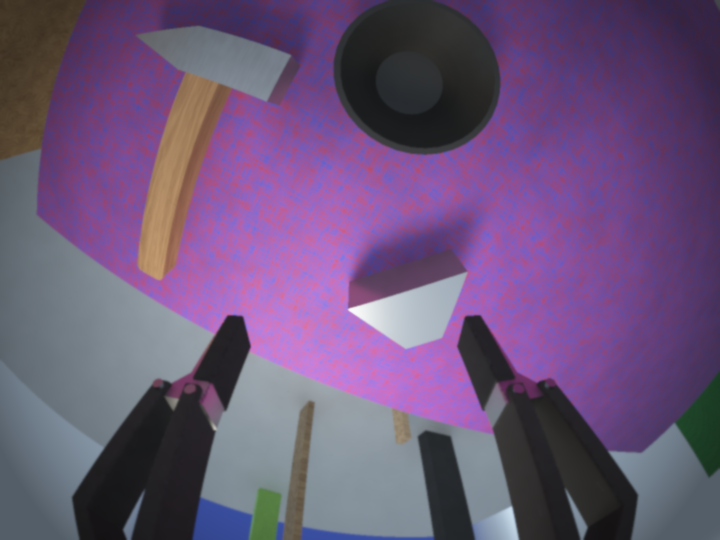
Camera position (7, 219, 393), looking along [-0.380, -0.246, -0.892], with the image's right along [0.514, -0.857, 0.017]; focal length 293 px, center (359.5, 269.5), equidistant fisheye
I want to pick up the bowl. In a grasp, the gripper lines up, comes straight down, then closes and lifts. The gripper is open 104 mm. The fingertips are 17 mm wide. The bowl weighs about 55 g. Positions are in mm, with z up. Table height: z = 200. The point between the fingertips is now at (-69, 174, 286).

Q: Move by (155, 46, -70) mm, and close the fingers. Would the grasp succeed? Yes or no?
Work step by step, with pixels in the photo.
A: Open fingertips: (332, 22) and (502, 41)
Their height above the table: 17 mm
Way in: clear.
The fingers overlap it by 21 mm from their tips.
They meet a corner or a slope.
That's too steep for friction to hold.
Answer: No

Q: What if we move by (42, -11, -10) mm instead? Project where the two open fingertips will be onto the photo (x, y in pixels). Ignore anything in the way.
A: (307, 266) and (520, 266)

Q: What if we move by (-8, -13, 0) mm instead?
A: (266, 352) and (467, 350)

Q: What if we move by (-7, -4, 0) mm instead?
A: (251, 344) and (456, 344)

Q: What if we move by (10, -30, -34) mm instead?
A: (318, 306) and (488, 303)

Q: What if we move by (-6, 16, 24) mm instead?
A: (197, 358) and (440, 364)

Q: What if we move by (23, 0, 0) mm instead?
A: (263, 298) and (490, 297)

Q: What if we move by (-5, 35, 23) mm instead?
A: (162, 334) and (403, 344)
